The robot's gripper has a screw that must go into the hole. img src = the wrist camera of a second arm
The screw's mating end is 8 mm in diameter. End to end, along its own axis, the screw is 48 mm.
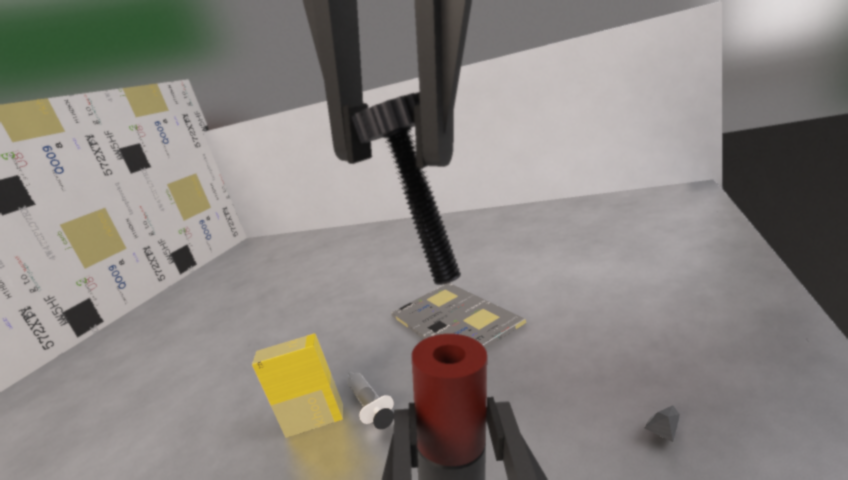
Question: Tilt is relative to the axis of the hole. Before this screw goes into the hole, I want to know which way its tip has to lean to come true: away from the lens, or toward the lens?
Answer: Away from the lens

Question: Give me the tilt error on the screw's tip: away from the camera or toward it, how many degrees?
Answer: Toward the camera, 8°
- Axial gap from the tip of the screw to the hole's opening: 21.2 mm
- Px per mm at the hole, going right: 3.6
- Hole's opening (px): (449, 354)
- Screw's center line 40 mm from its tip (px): (398, 135)
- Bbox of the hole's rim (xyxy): [432, 344, 465, 364]
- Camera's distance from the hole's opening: 12.9 cm
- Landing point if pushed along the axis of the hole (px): (449, 346)
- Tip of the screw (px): (447, 279)
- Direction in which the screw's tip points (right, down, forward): [0.32, 0.93, 0.19]
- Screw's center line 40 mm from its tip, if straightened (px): (444, 127)

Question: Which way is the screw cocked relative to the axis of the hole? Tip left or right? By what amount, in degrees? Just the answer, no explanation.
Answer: Right, 17°

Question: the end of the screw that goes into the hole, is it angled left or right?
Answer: right

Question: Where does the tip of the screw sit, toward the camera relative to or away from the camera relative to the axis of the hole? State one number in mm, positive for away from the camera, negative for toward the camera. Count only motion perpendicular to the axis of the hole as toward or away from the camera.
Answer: 3.8

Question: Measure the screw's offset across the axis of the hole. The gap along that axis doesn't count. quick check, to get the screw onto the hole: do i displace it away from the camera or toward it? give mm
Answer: toward the camera, 3.8 mm
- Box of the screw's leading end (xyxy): [434, 273, 461, 285]
